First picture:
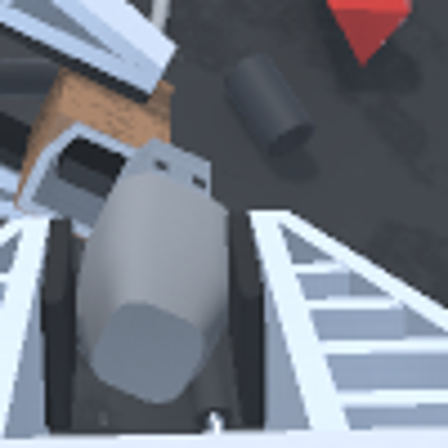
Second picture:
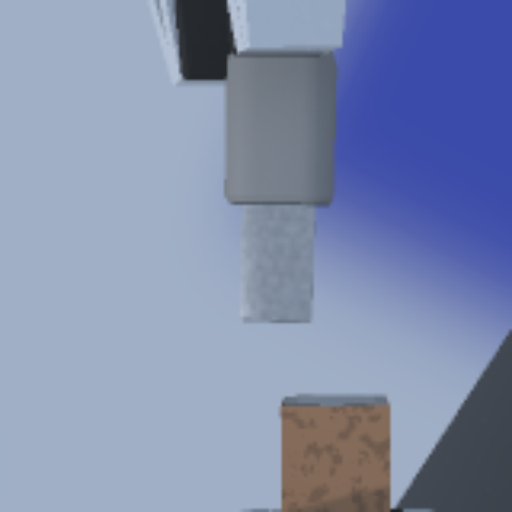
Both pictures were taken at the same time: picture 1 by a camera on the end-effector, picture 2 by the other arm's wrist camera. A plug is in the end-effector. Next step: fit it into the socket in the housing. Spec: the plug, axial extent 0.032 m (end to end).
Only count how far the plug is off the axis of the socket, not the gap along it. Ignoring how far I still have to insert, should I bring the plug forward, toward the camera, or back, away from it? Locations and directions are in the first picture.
I should bring it back.

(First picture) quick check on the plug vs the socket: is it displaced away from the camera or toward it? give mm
toward the camera, 3.9 mm

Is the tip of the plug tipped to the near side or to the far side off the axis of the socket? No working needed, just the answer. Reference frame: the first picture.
Near side

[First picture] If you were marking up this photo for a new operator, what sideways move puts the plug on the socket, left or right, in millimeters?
Left, 6.7 mm

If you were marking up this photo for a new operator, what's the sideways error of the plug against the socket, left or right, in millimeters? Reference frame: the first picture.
Right, 6.7 mm

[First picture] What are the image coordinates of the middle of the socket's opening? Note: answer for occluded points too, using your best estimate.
[90, 184]

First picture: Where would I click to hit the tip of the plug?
[164, 183]

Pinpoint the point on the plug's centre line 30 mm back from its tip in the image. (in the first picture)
[148, 342]

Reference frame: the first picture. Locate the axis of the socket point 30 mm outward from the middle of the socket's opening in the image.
[70, 324]

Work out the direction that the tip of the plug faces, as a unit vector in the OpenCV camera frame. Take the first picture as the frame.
[0.08, -0.37, 0.93]

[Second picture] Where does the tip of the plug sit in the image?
[277, 320]

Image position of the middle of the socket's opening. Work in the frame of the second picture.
[335, 400]

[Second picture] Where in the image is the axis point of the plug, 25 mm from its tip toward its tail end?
[282, 74]

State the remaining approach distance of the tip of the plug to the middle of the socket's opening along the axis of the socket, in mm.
7.9 mm

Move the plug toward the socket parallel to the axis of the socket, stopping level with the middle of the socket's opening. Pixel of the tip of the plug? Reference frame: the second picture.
[278, 396]

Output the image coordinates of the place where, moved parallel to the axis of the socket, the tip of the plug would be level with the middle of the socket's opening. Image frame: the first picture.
[165, 152]
